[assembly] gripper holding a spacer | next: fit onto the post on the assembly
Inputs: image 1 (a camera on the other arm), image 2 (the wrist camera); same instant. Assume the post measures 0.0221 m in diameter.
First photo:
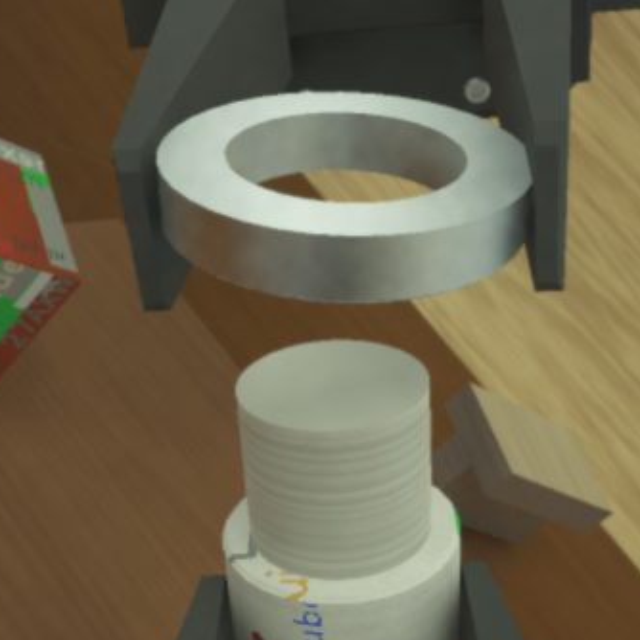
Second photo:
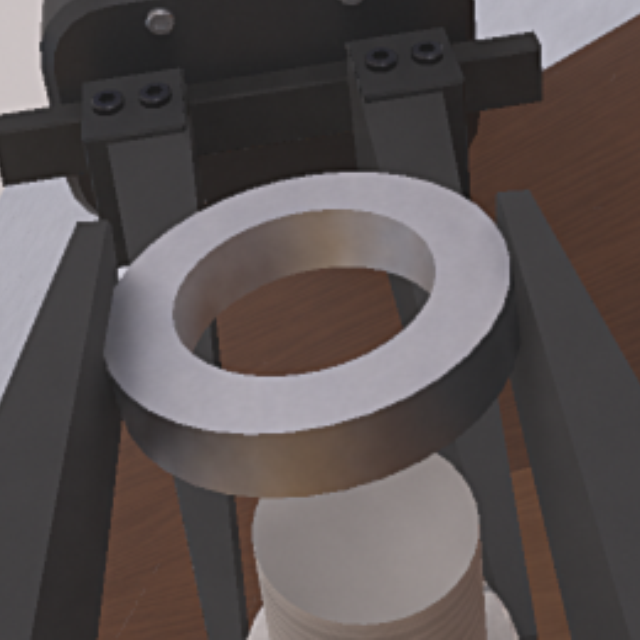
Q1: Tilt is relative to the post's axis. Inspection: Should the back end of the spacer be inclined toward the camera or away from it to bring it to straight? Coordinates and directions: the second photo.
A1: The back end should be inclined 6° toward the camera.

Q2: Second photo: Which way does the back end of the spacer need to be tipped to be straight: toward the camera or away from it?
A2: The back end needs to be tipped toward the camera.

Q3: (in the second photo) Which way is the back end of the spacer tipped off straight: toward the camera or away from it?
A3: The back end is tipped away from the camera.

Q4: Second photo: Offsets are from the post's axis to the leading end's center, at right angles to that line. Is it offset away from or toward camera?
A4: Away

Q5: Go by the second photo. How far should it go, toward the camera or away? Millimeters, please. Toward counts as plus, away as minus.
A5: +2 mm

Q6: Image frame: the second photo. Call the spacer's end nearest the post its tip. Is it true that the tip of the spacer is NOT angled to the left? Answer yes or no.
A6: yes

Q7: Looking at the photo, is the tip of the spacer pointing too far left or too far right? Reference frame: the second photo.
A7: It's pointing too far right.

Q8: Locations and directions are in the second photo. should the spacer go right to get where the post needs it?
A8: yes

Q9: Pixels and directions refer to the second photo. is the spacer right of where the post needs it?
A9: no
